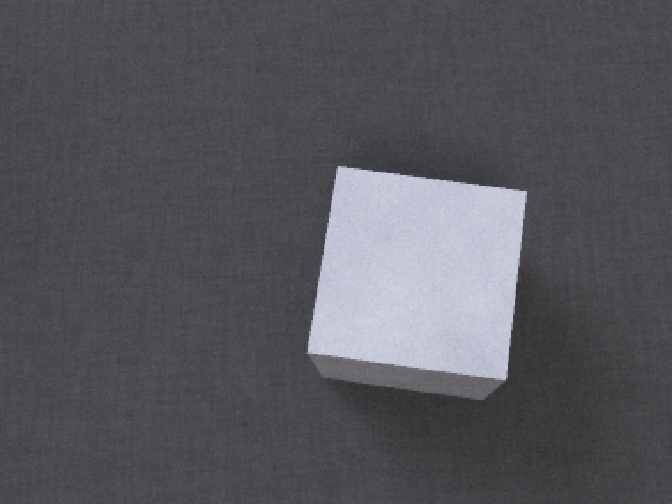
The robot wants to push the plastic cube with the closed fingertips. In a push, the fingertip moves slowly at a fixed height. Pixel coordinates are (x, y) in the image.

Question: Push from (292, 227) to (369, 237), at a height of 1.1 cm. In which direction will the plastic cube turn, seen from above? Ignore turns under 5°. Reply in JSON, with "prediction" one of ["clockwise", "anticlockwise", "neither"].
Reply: {"prediction": "clockwise"}
